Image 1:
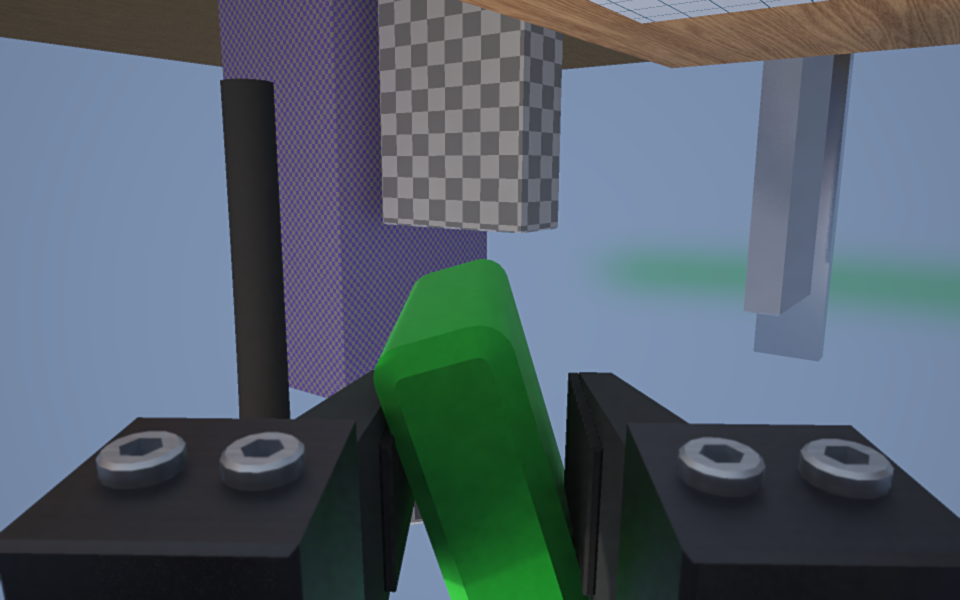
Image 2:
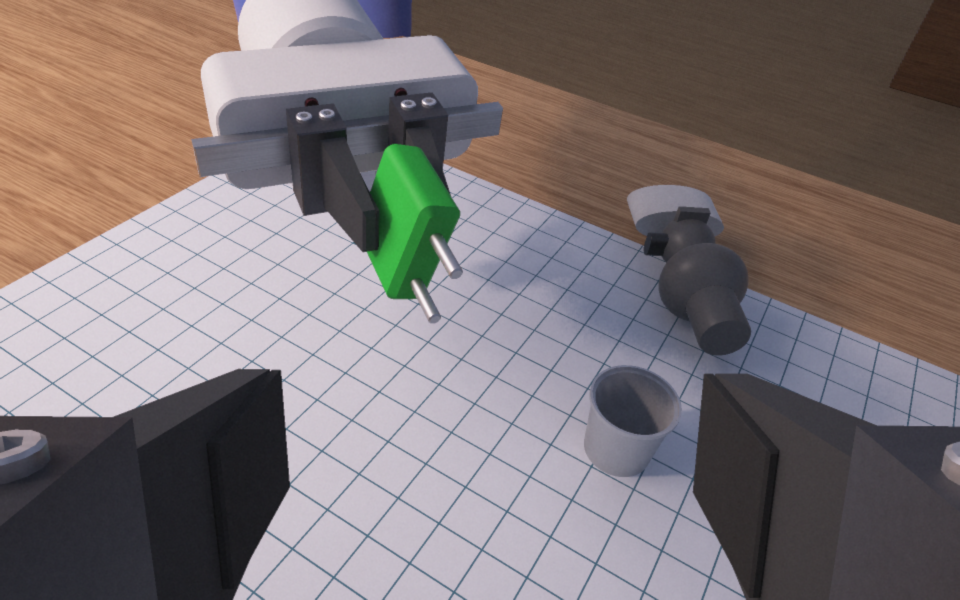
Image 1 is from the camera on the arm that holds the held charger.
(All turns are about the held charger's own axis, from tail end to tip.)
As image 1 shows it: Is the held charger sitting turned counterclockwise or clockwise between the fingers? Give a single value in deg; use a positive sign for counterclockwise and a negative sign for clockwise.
17
